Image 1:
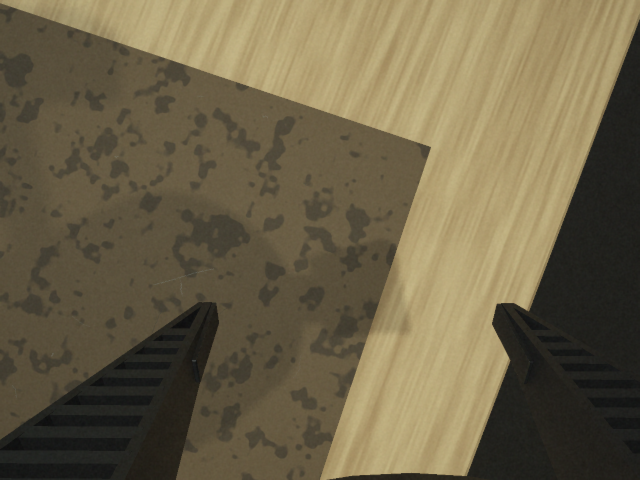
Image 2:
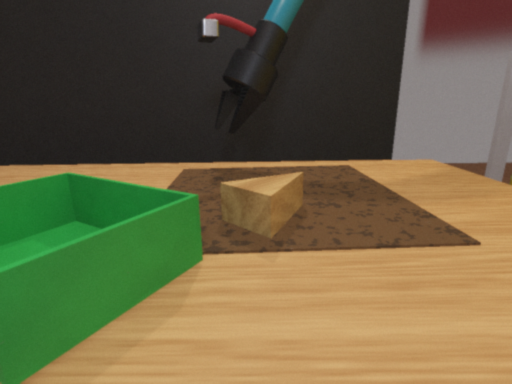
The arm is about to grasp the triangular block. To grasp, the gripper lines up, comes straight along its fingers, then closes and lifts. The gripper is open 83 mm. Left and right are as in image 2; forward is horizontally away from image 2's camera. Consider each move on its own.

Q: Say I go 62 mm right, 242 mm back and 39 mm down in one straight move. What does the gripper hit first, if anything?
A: The triangular block

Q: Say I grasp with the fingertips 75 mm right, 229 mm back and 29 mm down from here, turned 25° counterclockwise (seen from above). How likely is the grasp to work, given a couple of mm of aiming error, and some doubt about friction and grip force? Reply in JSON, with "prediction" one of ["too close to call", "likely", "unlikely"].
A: {"prediction": "too close to call"}

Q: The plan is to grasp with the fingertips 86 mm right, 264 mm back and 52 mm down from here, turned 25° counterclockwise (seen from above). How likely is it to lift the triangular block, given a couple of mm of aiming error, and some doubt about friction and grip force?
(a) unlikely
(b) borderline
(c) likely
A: a

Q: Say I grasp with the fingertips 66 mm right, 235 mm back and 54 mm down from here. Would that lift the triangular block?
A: Yes

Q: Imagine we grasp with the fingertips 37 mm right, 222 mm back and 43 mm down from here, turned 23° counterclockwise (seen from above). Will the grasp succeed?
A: No.

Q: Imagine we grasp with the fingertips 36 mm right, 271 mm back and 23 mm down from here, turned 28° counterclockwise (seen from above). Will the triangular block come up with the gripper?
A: No.

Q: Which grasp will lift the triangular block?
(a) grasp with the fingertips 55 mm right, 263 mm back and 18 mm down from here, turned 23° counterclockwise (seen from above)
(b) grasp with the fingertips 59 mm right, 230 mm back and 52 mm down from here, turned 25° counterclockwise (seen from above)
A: (b)

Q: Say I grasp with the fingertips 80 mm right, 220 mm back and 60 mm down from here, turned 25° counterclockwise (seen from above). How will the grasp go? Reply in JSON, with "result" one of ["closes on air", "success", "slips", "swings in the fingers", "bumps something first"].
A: {"result": "success"}

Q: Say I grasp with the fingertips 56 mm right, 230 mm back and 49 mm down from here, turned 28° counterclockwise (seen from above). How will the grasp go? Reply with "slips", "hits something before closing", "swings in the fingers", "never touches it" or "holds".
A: holds

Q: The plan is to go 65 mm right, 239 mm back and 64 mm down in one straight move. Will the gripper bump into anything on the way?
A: Yes
